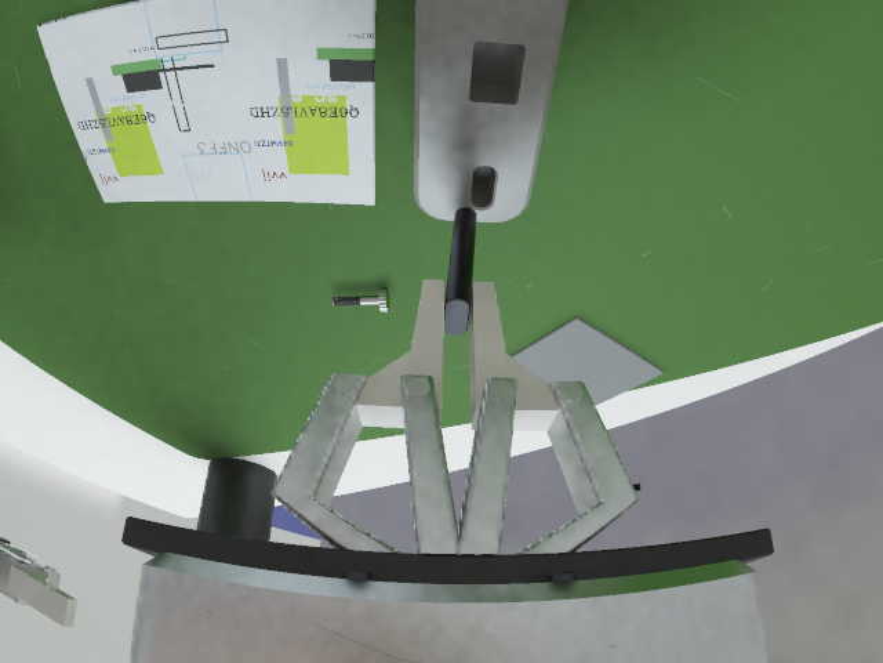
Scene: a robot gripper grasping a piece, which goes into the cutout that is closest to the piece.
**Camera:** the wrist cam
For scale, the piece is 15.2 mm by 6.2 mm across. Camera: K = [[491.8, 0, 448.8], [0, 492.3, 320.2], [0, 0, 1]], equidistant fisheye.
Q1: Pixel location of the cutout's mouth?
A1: [482, 188]
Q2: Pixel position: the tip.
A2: [464, 226]
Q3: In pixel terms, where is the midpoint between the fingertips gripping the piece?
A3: [457, 294]
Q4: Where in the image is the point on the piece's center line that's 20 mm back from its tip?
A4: [459, 278]
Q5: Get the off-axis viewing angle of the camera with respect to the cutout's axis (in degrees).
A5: 38.5
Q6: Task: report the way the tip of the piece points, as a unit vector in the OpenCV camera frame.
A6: [0.08, -0.80, 0.59]
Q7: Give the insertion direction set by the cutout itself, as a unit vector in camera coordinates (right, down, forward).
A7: [0.01, -0.81, 0.59]
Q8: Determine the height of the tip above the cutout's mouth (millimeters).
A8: 7
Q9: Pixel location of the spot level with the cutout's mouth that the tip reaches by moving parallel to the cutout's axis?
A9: [464, 210]
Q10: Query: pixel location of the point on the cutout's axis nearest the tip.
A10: [483, 205]
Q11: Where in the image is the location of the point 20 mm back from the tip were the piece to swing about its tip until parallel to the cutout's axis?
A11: [465, 279]
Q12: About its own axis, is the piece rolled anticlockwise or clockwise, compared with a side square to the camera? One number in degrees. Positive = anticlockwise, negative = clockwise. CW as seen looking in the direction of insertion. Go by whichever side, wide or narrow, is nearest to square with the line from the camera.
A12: -0.2
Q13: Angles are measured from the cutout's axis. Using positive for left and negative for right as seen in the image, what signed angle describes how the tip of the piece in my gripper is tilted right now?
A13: -4.1°
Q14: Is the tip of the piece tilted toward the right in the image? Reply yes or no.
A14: yes
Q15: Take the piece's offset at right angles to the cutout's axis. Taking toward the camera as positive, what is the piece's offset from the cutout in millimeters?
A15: -8 mm
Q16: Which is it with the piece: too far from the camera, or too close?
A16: Too far from the camera, 8 mm.
